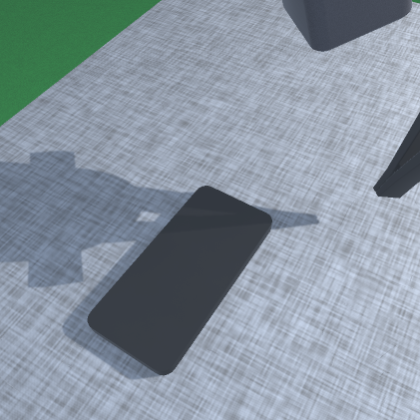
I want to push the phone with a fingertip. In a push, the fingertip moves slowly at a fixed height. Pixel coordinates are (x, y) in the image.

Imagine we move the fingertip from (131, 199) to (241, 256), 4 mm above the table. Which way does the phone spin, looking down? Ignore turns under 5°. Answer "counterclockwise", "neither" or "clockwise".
clockwise
